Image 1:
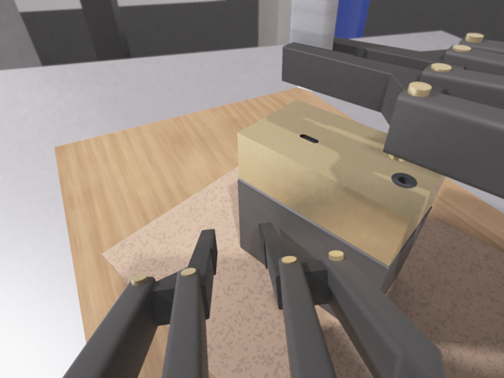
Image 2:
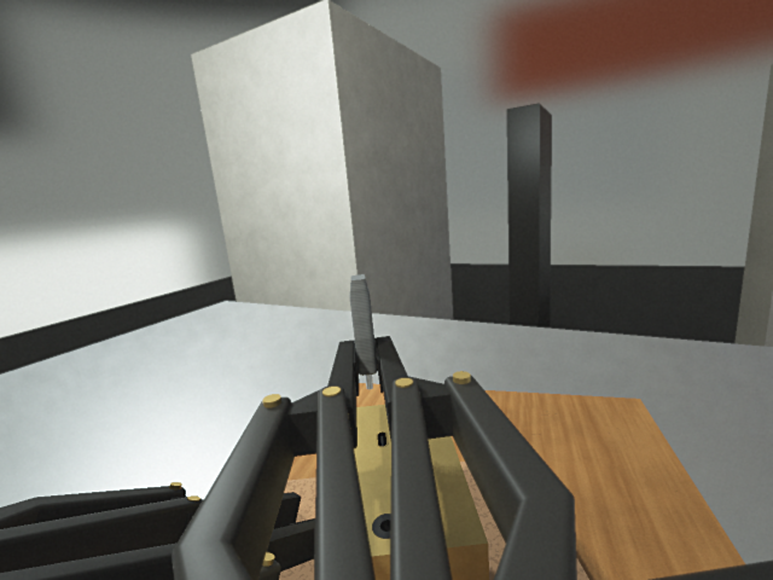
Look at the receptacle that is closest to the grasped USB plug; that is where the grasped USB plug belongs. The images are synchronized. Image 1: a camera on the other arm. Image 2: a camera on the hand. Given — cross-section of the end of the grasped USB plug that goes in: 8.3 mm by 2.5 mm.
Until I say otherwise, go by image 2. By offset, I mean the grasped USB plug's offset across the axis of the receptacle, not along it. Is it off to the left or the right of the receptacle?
left
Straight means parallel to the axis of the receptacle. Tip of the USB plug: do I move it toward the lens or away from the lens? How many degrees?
Away from the lens, 1.7°
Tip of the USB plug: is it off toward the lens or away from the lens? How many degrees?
Toward the lens, 1.7°
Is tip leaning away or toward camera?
toward
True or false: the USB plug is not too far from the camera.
False
